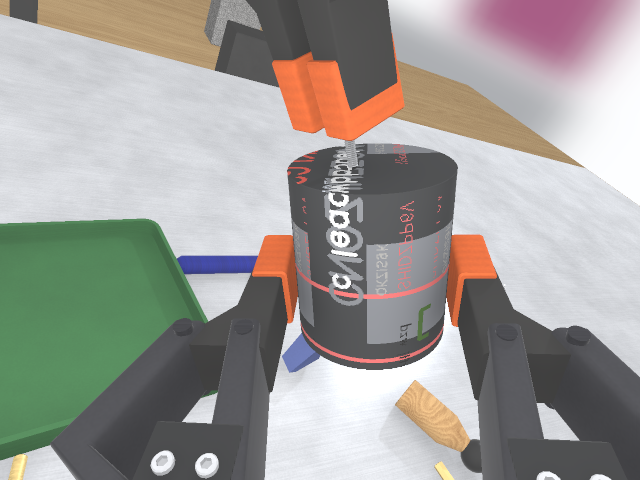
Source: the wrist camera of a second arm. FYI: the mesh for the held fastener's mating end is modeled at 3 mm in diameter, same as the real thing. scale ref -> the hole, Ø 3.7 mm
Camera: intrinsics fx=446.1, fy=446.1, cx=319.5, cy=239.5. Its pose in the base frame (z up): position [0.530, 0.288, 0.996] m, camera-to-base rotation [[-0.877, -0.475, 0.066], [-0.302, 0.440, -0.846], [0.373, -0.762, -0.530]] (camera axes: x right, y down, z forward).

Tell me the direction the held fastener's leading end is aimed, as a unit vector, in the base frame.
[-0.55, 0.02, -0.84]

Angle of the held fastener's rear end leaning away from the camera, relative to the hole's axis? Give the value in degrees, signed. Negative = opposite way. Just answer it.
3
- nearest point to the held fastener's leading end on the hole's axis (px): [348, 166]

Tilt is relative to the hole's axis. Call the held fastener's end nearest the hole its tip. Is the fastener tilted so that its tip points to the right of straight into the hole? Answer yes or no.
yes

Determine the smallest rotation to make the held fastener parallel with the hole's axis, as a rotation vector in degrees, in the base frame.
[-1, -7, 1]
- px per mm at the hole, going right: 3.6
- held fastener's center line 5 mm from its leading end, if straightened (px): [352, 148]
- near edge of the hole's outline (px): [348, 169]
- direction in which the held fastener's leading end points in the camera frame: [0.16, 0.91, 0.39]

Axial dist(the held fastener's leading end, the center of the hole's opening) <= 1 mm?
yes
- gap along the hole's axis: 0.3 mm
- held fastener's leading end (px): [353, 165]

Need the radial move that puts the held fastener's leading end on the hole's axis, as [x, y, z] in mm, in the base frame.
[1.0, 0.9, -0.5]
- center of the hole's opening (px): [348, 167]
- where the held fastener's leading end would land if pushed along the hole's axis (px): [353, 167]
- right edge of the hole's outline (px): [355, 167]
